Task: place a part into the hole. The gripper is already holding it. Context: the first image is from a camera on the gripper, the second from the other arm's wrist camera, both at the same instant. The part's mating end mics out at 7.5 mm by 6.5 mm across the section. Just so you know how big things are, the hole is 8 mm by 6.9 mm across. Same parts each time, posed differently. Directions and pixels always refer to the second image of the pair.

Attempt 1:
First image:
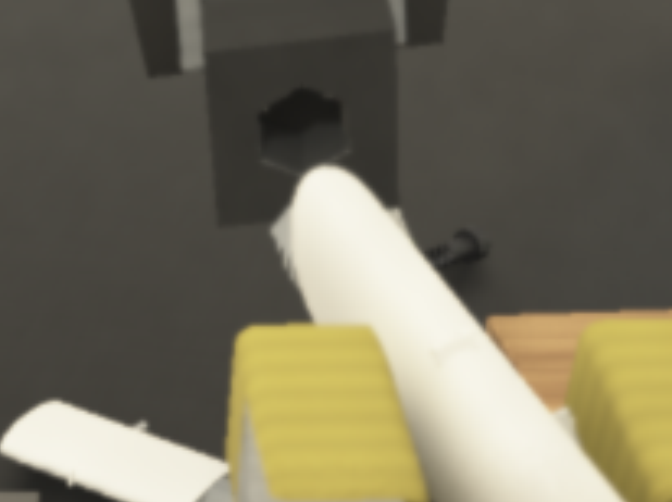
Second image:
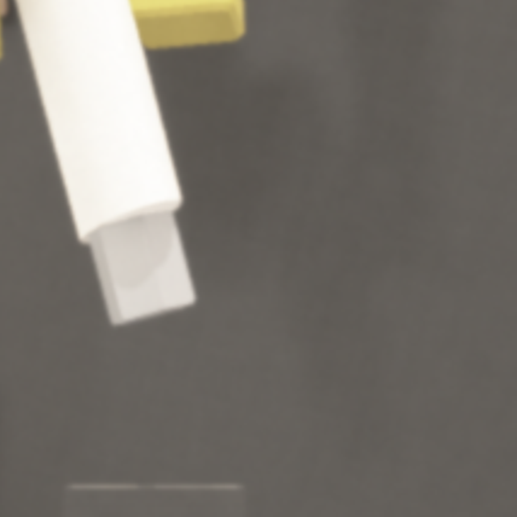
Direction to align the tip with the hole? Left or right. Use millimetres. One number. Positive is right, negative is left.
0.1

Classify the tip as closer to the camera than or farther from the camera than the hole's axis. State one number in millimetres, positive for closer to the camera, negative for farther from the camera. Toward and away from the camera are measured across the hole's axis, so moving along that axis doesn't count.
0.0

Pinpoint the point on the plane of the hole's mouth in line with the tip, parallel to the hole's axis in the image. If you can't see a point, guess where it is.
[153, 486]

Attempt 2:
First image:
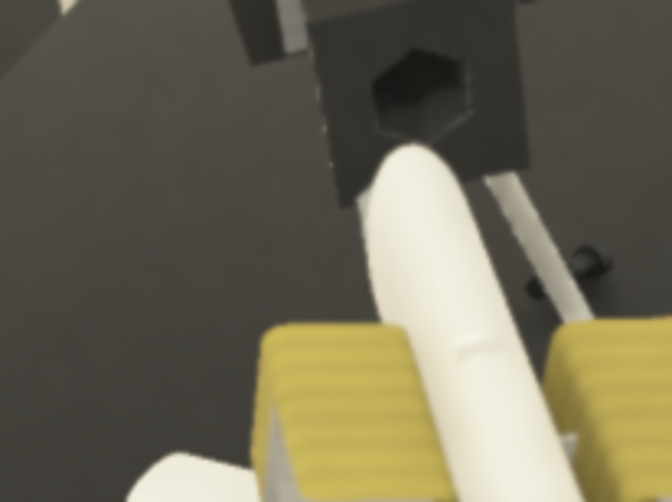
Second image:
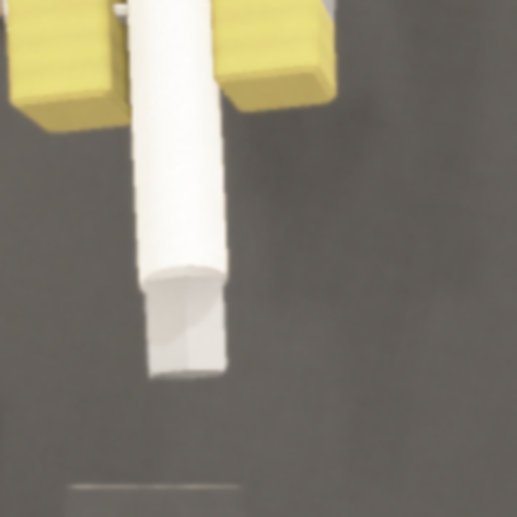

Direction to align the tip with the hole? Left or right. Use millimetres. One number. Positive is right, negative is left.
-2.8

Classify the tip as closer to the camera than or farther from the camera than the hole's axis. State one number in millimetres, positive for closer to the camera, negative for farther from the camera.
-3.6

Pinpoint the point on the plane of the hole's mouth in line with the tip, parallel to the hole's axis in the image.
[187, 486]
